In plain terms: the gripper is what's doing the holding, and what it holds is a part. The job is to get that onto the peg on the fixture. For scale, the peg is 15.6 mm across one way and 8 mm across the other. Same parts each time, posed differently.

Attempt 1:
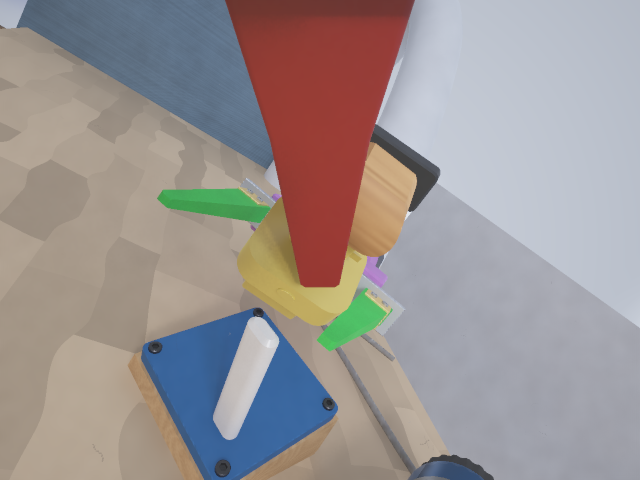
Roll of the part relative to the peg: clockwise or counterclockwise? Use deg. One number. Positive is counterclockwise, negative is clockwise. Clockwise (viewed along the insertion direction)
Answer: 35
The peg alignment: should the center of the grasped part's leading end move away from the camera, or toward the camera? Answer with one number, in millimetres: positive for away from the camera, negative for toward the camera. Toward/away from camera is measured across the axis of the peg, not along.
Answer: -4.1
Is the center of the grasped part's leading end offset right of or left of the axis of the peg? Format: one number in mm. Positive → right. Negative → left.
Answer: -2.1
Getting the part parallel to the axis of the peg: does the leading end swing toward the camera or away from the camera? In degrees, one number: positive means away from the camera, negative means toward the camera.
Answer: -16
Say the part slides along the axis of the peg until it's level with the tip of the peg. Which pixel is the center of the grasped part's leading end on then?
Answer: (262, 319)

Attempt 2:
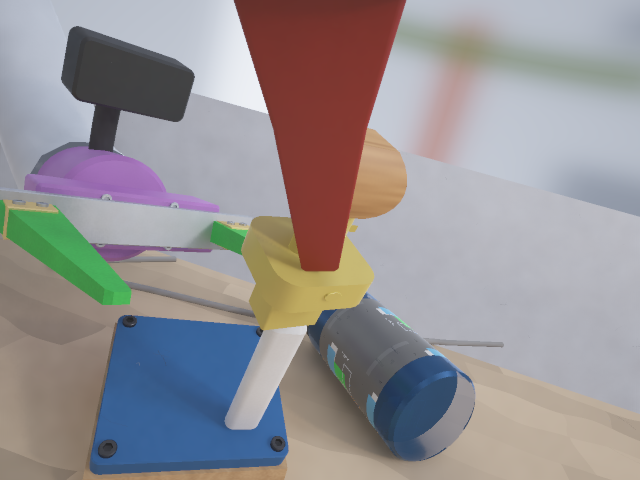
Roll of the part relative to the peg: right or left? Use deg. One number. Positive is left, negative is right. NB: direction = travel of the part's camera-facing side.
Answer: -14
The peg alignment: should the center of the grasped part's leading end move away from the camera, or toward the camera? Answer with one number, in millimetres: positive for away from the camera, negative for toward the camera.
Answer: 4.6
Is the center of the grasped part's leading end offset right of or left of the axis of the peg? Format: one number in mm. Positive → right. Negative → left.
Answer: -3.8
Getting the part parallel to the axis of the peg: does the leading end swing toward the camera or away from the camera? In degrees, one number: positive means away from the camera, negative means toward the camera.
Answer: 1
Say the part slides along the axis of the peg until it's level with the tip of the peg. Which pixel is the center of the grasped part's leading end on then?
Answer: (276, 325)
